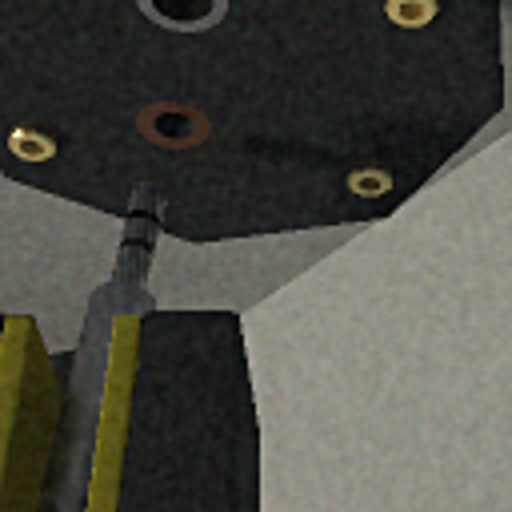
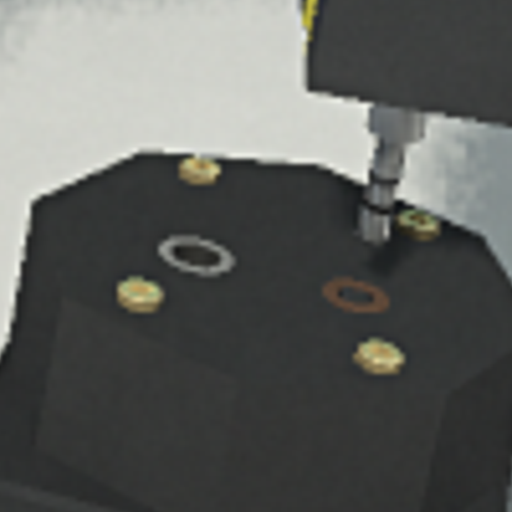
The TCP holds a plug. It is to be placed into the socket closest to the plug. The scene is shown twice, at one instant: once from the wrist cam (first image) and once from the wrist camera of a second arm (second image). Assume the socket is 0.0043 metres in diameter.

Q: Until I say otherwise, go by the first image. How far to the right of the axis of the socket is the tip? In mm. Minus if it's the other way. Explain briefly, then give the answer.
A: Tip at (151,186), socket at (173,125)
Gap along the axis ≈ 8.1 mm
Pushed straight in, it lands at (159,125)
Its miss has a component of 13.8 px to the left
Scale that way ≈ 9.54 px/mm
Offset = 13.8 / 9.54 = 1.4 mm
Final answer: -1.4

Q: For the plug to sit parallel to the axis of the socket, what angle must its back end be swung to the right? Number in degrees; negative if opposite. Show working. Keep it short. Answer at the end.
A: Tip at (151,186)
30 mm back along its center line: (88,449)
If it were straight, that would be at (115,450)
The difference has a component of 27.2 px to the left
At about 11.22 px/mm, that's 27.2 / 11.22 = 2.4 mm
Its back end leans asin(2.4 / 30) = 5° that way, so its tip points to the right
Final answer: +5

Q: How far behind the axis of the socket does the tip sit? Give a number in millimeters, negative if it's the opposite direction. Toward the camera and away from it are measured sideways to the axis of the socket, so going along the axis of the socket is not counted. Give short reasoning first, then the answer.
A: The first image: tip at (151,186), socket at (173,125)
The second image: tip at (371,238), socket at (356,296)
Let g be the gap along the axis, d the offset away from the first image's camera, and s the offset to the right in the first image
s ≈ -1.4 mm
In the first image it looks 6.5 mm out along the axis: 0.77 g + 0.63 d = 6.5
In the second image it looks 0.3 mm across the axis (right is positive): 1.0 d + 0.08 s = 0.3
Solving: g = 8.1 mm, d = 0.4 mm
Final answer: +0.4
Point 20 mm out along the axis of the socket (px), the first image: (153,283)
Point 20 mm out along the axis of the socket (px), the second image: (390,137)
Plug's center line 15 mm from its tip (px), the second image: (396,122)
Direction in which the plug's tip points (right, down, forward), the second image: [-0.16, 0.92, 0.35]
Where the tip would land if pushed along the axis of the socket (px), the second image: (357,302)
